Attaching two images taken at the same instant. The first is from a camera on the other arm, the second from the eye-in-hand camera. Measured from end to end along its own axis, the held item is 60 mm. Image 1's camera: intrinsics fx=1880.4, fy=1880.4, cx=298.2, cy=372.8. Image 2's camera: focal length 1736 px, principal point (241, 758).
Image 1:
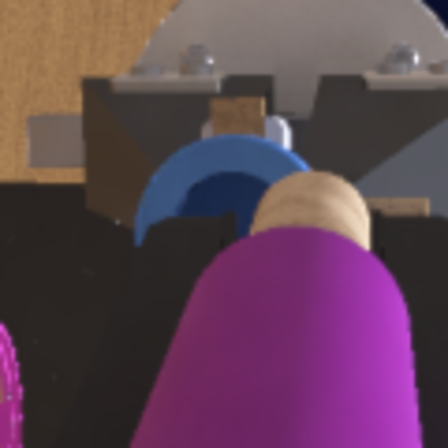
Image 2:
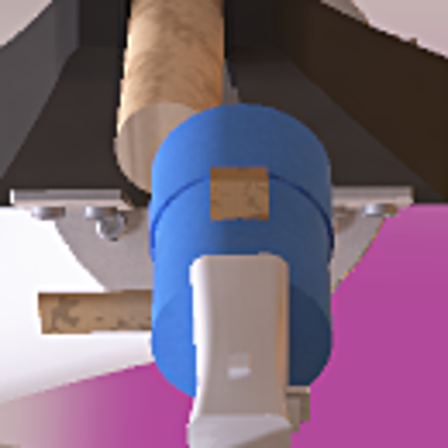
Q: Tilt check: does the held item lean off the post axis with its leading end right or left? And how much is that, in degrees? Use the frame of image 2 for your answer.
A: 1 deg left
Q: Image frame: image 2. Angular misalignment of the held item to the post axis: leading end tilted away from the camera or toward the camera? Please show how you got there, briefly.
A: If it were straight, the held item would be seen about 32° from end-on
It's seen about 39° from end-on
Its tail end leans 39 - 32 = 7° away from the camera, so its leading end points toward the camera
Answer: toward
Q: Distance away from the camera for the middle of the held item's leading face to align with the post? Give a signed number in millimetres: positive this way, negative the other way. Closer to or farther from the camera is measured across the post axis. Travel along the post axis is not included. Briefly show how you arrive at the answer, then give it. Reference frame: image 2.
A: Leading end at (241, 178), post at (167, 150)
Gap along the axis ≈ 3.3 mm
Pushed straight on, it lands at (242, 158)
Its miss has a component of 3.3 px away from the camera
Scale that way ≈ 9.73 px/mm
Offset = 3.3 / 9.73 = 0.3 mm
Answer: -0.3
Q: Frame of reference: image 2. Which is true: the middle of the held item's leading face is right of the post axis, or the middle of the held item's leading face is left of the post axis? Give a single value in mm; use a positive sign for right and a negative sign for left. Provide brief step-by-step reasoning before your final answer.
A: Leading end at (241, 178), post at (167, 150)
Gap along the axis ≈ 3.3 mm
Pushed straight on, it lands at (242, 158)
Its miss has a component of 75.0 px right
Scale that way ≈ 10.75 px/mm
Offset = 75.0 / 10.75 = 7.0 mm
Answer: +7.0
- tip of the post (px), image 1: (311, 227)
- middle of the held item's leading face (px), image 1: (231, 232)
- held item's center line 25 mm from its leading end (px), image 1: (246, 216)
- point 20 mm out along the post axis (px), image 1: (317, 188)
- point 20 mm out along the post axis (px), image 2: (157, 277)
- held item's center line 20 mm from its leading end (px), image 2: (241, 333)
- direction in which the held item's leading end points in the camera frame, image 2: [0.00, -0.84, 0.54]
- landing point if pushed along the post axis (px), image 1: (229, 239)
